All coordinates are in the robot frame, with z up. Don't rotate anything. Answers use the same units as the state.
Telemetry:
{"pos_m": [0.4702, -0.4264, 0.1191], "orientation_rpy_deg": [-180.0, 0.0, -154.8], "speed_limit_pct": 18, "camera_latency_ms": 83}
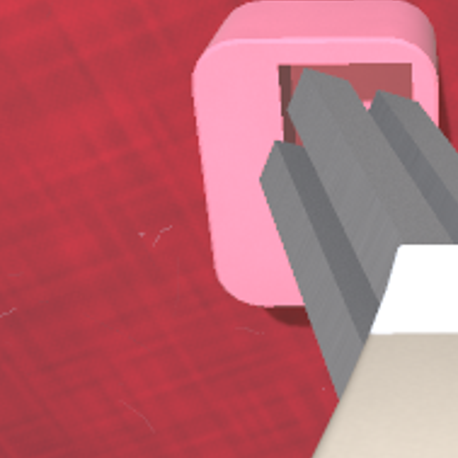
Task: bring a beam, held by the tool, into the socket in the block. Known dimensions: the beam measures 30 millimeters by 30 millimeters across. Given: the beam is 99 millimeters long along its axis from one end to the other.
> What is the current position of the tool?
[0.4702, -0.4264, 0.1191]
